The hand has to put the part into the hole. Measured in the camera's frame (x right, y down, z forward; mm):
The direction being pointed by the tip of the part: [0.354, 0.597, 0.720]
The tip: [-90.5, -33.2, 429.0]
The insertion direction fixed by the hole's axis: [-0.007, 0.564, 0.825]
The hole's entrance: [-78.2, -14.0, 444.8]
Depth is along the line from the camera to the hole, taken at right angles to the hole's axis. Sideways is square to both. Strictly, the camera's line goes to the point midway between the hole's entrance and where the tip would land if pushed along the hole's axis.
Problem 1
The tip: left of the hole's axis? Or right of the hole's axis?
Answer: left
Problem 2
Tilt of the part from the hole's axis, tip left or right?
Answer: right
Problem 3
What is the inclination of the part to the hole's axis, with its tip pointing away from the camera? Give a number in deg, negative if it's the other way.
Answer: -11
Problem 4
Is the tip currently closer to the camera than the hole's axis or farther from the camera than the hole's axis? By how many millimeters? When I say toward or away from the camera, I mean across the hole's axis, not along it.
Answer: farther, 10.3 mm
